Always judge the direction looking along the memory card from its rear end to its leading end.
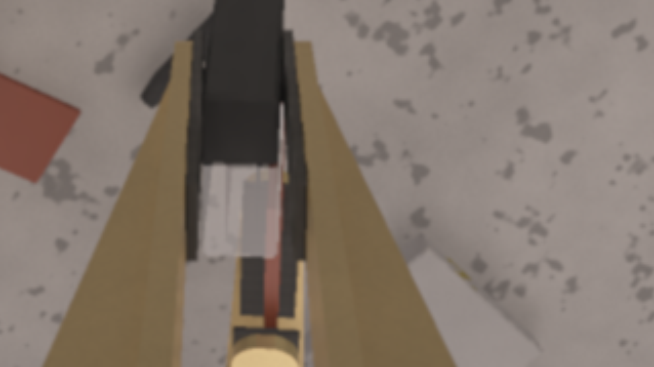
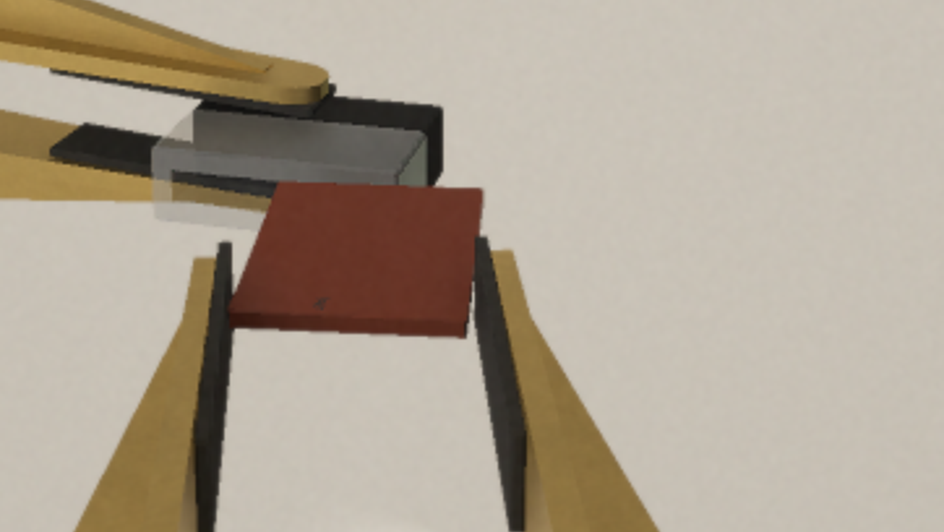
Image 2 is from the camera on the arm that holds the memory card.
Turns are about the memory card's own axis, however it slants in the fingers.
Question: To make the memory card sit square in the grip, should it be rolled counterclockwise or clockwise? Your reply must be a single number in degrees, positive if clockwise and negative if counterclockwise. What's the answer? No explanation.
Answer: 0
